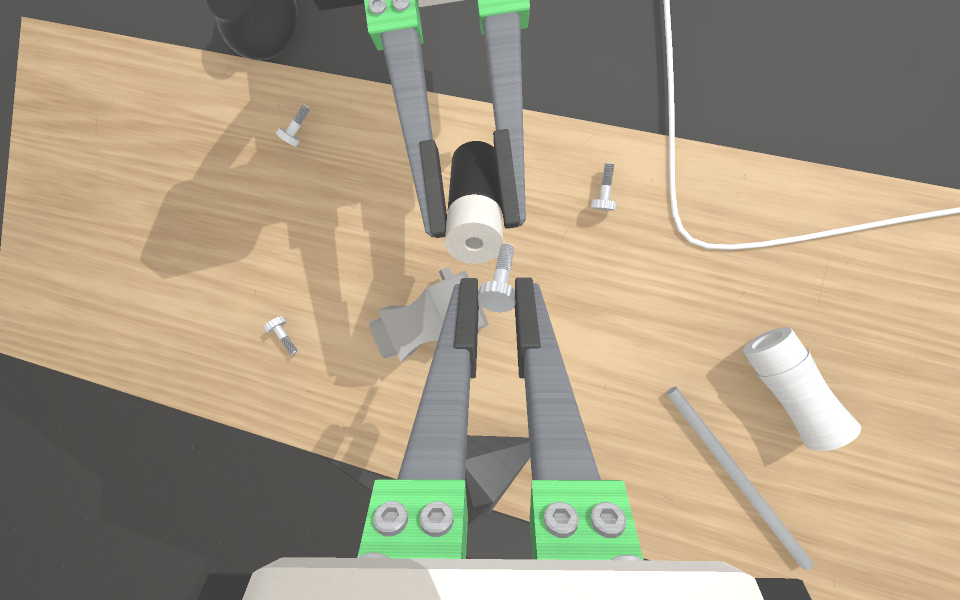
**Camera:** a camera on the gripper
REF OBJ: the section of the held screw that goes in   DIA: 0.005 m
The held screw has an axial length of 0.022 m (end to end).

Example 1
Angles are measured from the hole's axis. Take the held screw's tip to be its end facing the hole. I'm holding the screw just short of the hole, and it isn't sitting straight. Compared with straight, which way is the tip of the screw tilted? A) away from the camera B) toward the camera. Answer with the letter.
B

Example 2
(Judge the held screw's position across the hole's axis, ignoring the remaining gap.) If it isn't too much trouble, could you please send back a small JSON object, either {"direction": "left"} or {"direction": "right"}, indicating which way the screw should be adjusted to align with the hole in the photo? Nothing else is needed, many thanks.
{"direction": "left"}

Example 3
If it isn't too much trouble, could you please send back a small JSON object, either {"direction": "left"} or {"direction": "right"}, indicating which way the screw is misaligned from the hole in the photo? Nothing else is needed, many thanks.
{"direction": "right"}

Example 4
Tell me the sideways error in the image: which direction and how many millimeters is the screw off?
Right, 11.2 mm

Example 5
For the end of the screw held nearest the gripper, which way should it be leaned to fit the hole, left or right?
right

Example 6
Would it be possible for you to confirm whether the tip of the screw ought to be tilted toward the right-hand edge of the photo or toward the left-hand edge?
It ought to be tilted toward the left-hand edge.

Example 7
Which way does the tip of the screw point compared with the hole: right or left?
Right
